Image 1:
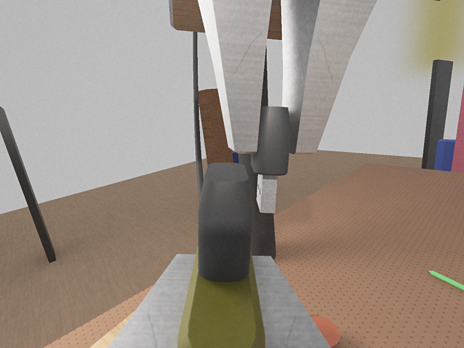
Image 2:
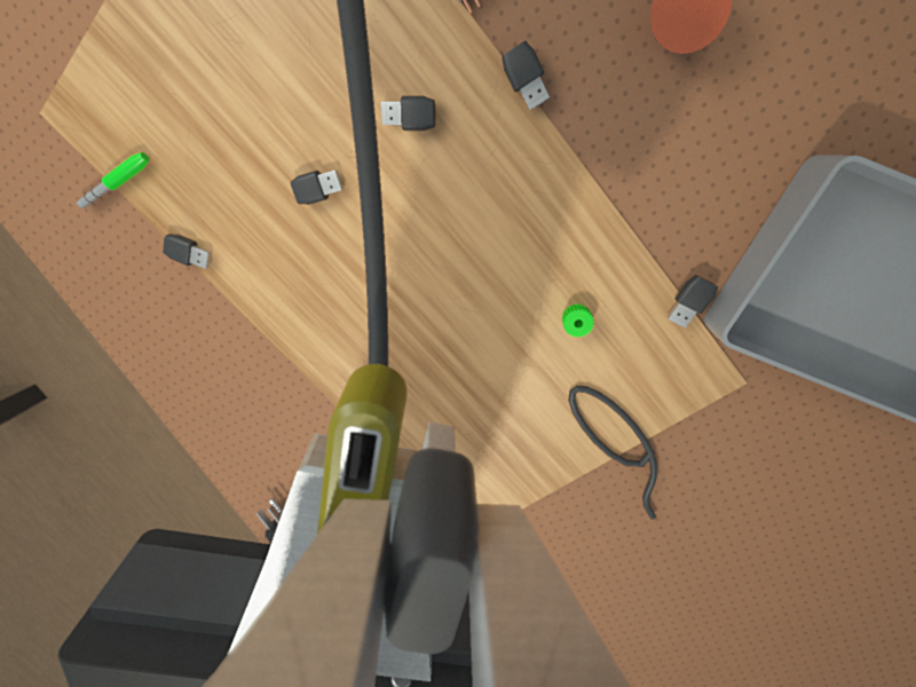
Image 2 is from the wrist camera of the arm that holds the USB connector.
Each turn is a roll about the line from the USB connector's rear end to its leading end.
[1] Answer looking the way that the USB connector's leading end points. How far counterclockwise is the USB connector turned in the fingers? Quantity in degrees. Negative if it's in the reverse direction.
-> -10

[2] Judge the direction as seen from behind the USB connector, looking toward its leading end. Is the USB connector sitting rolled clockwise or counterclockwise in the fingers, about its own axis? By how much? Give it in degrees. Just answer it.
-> Clockwise, 10°

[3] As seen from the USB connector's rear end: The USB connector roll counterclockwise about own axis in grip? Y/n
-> No

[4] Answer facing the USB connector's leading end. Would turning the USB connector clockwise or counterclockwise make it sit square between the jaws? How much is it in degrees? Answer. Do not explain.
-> Clockwise, 10°
